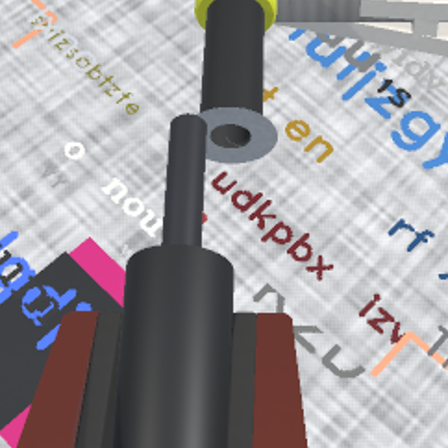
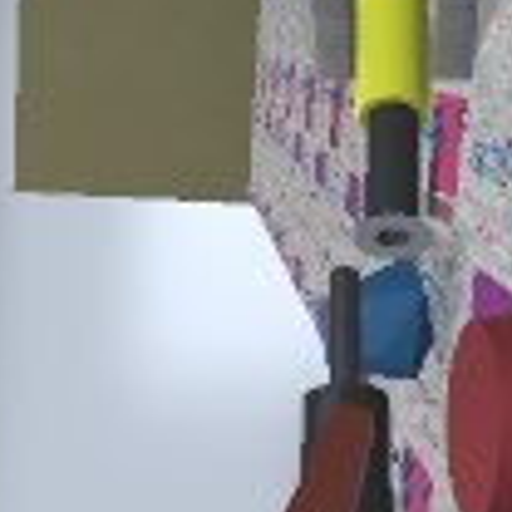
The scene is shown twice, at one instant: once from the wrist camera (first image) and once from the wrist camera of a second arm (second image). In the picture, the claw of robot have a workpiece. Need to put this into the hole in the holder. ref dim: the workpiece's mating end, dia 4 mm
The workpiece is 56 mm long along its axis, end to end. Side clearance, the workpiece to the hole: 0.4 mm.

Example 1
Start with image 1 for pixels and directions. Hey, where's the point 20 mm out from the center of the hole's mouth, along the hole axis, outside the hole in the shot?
[225, 292]
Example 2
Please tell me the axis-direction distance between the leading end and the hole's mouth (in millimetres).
3 mm
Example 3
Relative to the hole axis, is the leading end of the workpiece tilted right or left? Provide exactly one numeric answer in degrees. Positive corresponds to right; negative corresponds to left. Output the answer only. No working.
0
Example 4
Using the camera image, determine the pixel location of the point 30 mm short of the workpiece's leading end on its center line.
[174, 384]
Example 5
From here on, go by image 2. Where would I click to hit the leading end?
[344, 271]
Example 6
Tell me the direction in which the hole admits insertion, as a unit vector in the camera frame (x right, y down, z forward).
[-0.01, -0.85, 0.52]
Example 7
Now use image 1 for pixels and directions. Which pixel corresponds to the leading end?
[189, 121]
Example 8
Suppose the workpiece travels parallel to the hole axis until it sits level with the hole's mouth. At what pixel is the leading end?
[190, 102]
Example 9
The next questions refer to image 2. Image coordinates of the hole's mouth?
[393, 237]
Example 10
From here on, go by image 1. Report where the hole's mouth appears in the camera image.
[230, 136]
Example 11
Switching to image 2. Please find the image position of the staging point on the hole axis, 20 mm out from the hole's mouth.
[393, 381]
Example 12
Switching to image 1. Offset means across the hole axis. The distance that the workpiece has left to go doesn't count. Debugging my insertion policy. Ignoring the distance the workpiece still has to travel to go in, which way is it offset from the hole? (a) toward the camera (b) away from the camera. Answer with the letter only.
a
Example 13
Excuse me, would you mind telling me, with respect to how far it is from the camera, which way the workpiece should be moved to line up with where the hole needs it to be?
Farther from the camera
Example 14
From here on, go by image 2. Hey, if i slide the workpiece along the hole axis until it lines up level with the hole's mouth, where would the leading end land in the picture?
[345, 254]
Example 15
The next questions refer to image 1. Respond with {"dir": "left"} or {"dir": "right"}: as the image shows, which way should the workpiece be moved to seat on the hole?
{"dir": "right"}
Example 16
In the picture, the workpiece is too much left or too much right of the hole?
Too much left
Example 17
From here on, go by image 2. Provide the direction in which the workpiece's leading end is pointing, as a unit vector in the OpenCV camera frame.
[-0.04, -0.85, 0.52]
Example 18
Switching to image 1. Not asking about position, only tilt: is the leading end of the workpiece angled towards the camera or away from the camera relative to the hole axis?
towards
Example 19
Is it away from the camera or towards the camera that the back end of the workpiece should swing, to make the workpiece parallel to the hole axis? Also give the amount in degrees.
towards, 2 deg
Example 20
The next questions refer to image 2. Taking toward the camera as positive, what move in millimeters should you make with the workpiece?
4 mm
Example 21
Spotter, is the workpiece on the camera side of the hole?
No
